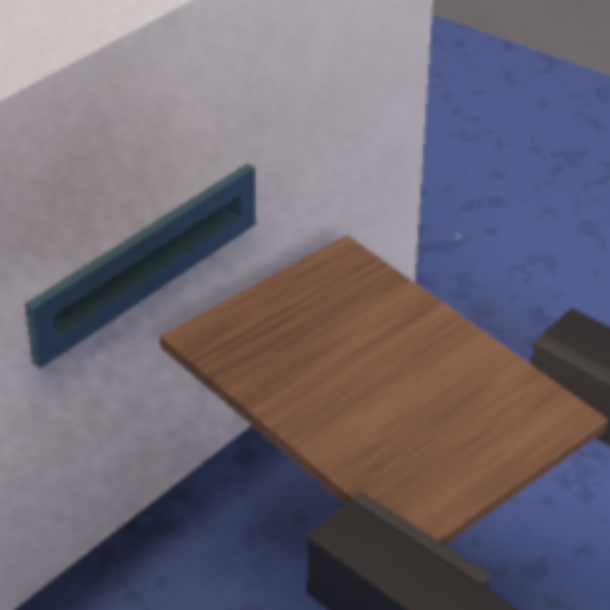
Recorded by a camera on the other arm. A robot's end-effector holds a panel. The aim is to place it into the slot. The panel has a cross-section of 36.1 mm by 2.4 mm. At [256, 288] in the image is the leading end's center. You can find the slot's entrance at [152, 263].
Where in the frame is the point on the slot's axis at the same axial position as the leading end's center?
[215, 301]
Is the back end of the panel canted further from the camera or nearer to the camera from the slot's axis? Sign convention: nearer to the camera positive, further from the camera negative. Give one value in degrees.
5
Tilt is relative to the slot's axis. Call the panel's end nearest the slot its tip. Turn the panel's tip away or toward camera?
toward
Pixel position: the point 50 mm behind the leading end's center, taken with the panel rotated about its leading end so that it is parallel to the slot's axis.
[529, 448]
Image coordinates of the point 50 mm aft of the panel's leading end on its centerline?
[498, 475]
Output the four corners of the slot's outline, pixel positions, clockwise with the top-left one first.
[53, 315], [240, 194], [241, 217], [56, 339]
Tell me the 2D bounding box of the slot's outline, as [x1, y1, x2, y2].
[53, 194, 241, 339]
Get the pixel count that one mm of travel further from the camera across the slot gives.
3.9
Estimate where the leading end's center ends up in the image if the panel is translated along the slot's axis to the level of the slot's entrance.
[194, 251]
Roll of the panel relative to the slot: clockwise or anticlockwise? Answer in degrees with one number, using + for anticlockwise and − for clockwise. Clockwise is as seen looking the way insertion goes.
0
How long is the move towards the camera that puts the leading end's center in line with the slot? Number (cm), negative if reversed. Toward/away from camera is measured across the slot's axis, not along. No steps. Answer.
0.8
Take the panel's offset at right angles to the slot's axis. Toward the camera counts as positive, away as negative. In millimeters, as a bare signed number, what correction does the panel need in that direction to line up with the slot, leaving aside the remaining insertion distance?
8
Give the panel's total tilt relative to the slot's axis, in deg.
7 deg
